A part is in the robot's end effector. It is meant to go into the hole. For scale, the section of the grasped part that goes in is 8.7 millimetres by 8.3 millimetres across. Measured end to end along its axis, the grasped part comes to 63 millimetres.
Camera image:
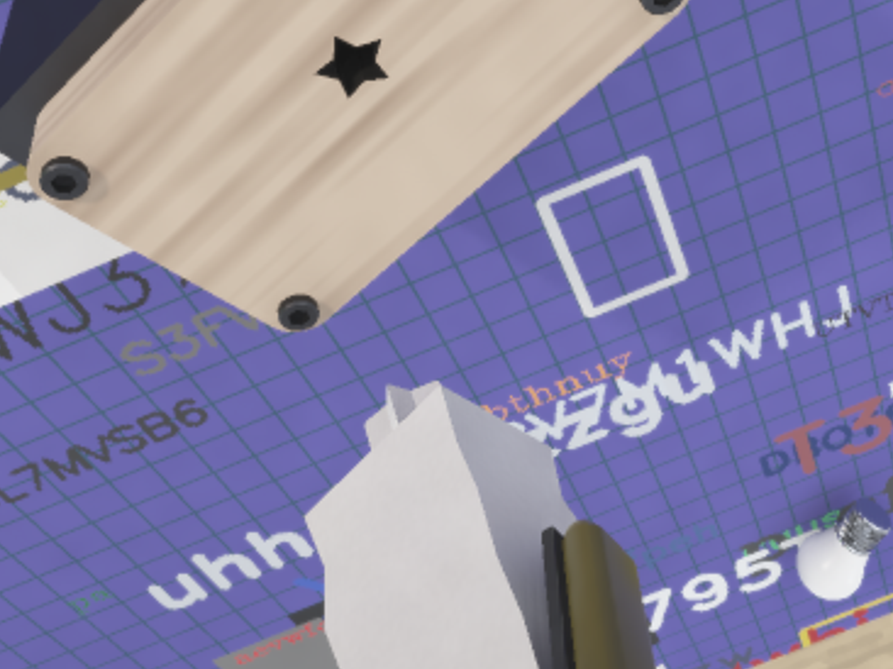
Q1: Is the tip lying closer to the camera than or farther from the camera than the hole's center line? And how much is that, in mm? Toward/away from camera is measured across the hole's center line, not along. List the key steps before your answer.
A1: Tip at [407, 408], hole at [353, 65]
Gap along the axis ≈ 58.7 mm
Pushed straight in, it lands at [346, 94]
Its miss has a component of 26.7 px farther from the camera
Scale that way ≈ 5.87 px/mm
Offset = 26.7 / 5.87 = 4.5 mm
Answer: farther, 4.5 mm
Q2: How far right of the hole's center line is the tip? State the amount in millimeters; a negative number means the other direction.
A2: -1.9
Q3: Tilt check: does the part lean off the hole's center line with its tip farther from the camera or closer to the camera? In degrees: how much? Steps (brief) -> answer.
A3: Tip at [407, 408]
20 mm back along its center line: [458, 572]
If it were straight, that would be at [441, 585]
The difference has a component of 8.1 px closer to the camera
At about 6.6 px/mm, that's 8.1 / 6.6 = 1.2 mm
Its back end leans asin(1.2 / 20) = 3° that way, so its tip points farther from the camera
Answer: farther, 3°
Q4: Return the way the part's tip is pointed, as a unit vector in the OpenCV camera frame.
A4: [-0.27, -0.49, 0.83]
